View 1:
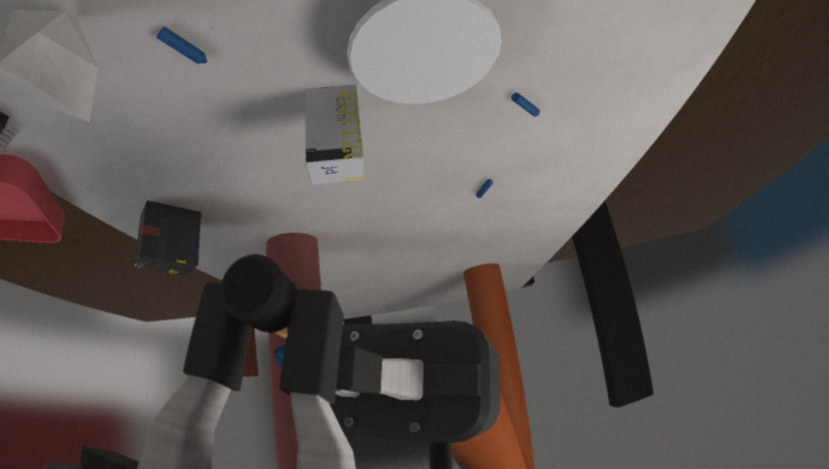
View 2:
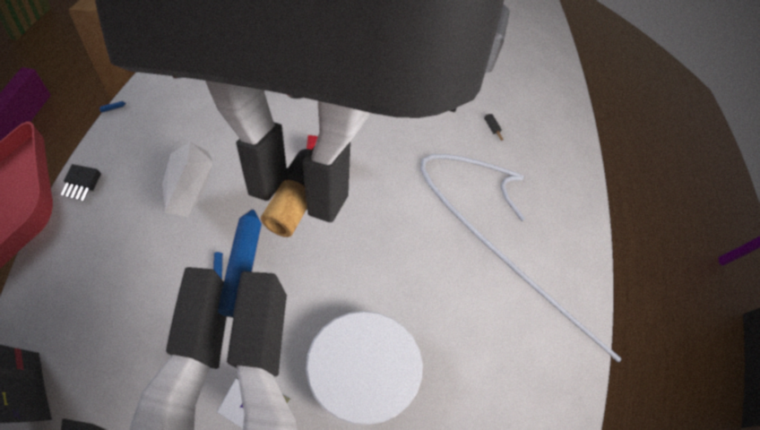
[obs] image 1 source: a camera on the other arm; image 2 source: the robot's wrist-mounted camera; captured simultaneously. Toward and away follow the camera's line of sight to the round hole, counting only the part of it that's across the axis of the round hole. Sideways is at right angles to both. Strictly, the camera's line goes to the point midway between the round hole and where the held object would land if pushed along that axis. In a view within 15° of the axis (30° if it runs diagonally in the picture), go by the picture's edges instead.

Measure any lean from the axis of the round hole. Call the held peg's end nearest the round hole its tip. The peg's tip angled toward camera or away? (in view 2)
away
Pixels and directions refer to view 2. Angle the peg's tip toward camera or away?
toward
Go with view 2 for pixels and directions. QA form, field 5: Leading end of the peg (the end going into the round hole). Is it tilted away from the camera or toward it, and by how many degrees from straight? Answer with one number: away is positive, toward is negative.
11°
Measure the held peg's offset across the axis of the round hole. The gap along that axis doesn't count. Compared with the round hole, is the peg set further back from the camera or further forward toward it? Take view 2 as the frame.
Further forward
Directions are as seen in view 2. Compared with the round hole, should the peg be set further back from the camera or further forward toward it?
Further back
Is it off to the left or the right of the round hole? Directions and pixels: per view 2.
left
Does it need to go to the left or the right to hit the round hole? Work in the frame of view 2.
right
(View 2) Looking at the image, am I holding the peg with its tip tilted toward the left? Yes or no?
Yes
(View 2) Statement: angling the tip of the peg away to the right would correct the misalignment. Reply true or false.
true
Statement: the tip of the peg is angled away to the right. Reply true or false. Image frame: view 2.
false
